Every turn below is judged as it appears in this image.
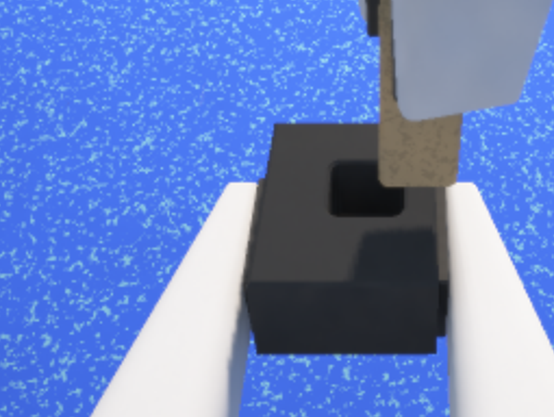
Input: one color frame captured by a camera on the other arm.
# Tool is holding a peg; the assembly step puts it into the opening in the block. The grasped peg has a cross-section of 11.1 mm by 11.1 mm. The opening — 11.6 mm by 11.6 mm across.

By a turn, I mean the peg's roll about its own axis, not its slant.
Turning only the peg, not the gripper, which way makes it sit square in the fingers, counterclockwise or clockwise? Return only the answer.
Counterclockwise
